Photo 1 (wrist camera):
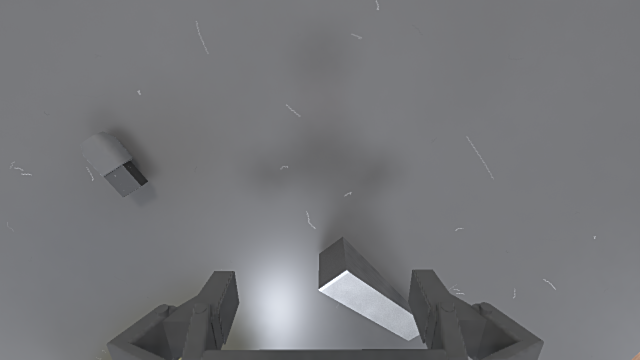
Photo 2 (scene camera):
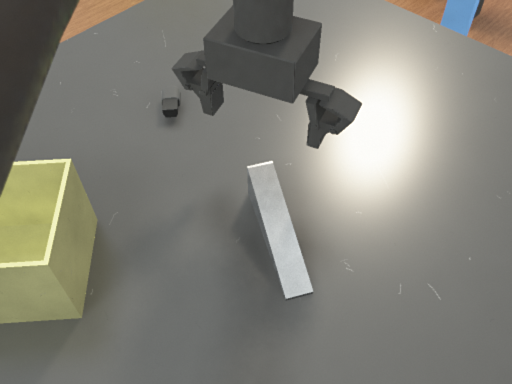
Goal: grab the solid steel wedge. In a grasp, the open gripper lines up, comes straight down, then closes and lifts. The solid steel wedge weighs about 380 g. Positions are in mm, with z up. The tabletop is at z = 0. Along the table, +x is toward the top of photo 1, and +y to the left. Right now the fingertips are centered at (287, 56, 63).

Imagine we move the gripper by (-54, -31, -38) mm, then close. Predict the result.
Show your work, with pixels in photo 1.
Open fingertips: (306, 310) and (431, 309)
Their height above the table: 26 mm
Way in: clear.
The fingers overlap it by 4 mm from their tips.
They meet a corner or a slope.
That's too steep for friction to hold.
Answer: It slips out of the fingers as they lift.

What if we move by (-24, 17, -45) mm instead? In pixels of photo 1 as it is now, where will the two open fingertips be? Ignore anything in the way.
(233, 267) and (360, 266)

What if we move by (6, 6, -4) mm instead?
(225, 271) and (396, 270)

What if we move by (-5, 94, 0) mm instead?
(48, 295) and (217, 294)

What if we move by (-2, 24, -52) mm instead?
(222, 233) and (350, 232)
